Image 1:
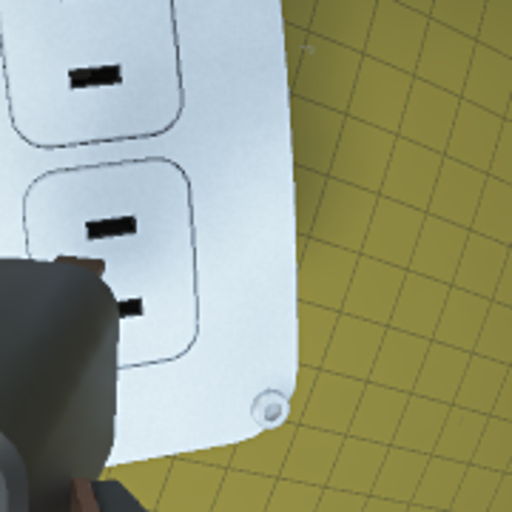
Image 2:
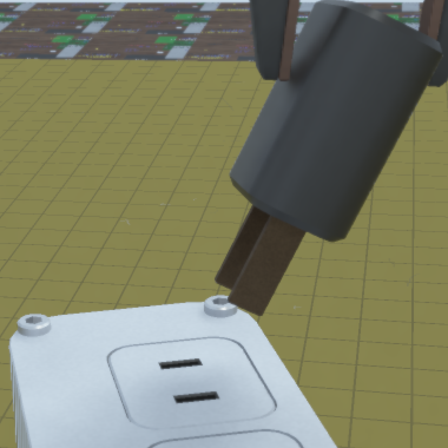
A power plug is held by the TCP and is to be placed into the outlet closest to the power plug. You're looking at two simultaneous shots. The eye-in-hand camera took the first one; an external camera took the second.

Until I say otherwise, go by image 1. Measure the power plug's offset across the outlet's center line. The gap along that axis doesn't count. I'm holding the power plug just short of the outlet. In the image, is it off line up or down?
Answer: down
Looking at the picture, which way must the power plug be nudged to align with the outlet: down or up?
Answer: Up
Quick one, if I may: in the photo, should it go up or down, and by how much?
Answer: Up, 1 mm
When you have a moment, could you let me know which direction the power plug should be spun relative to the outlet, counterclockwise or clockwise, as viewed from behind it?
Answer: Counterclockwise
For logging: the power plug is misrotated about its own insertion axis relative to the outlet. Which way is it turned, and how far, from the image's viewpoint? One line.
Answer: clockwise 6 degrees
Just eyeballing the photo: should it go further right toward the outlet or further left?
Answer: It should go further right.
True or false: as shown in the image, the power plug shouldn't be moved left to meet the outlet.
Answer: True
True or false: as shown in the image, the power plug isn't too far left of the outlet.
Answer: False
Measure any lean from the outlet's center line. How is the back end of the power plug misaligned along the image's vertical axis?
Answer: Tilted down
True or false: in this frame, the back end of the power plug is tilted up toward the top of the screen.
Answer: False
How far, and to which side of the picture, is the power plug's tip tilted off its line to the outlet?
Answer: 28° to the right
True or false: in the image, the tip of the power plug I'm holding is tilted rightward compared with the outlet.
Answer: True
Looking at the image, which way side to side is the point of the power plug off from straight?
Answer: Right
